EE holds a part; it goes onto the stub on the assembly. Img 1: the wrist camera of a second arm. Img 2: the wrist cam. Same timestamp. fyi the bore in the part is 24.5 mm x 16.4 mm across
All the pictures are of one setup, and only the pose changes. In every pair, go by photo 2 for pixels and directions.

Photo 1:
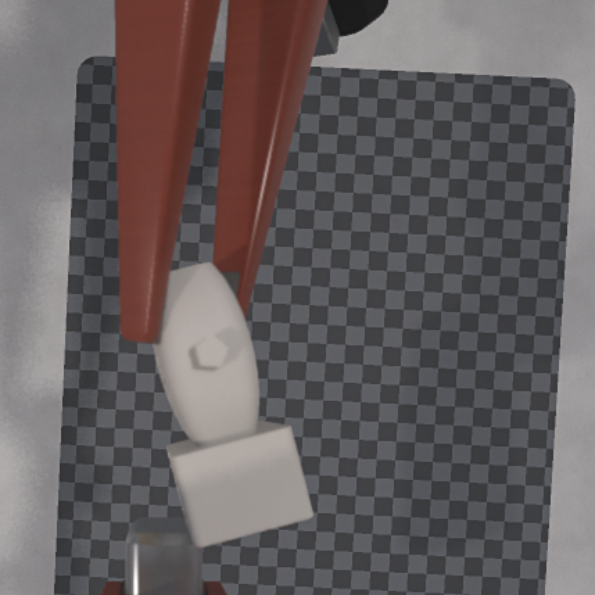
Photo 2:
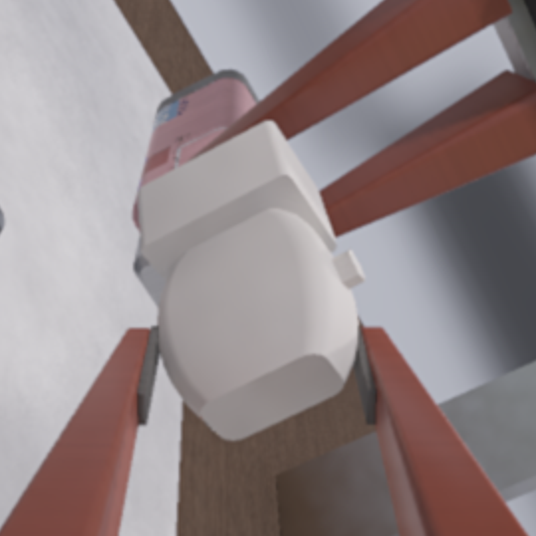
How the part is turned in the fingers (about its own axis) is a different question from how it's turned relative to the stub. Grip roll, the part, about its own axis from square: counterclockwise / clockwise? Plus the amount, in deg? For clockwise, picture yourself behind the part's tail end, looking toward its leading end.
28° counterclockwise

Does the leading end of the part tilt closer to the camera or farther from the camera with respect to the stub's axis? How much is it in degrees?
12° closer

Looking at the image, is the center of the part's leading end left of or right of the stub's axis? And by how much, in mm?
5.6 mm right

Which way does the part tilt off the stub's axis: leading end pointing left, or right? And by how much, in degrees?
9° left

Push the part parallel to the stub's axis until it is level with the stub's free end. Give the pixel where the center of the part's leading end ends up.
(229, 180)

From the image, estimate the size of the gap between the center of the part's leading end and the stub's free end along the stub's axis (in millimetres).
4.4

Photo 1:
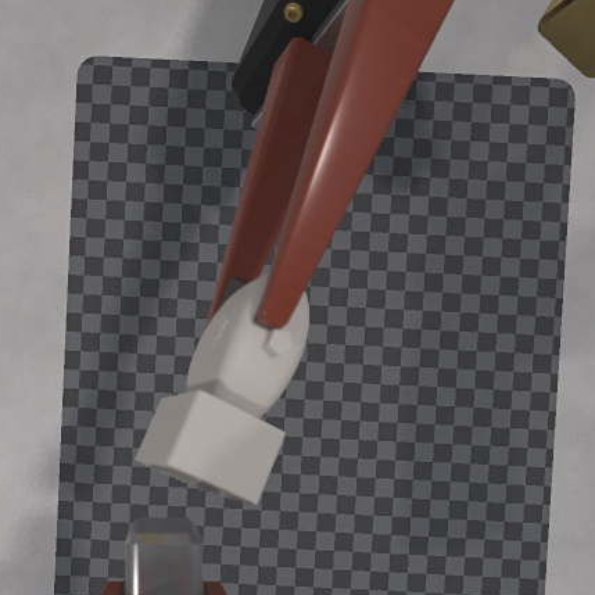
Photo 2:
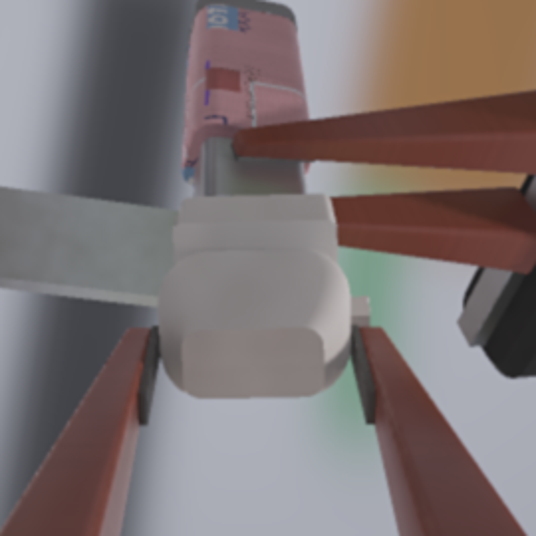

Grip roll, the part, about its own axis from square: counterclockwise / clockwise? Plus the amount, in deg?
2° counterclockwise

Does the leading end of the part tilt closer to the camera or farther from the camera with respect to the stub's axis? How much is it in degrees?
25° farther

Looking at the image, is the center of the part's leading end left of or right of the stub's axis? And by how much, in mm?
1.3 mm right

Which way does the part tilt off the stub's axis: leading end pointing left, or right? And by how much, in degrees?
2° right

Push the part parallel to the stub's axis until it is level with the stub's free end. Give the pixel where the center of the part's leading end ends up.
(255, 213)

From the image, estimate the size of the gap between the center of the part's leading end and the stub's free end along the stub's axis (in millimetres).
9.8
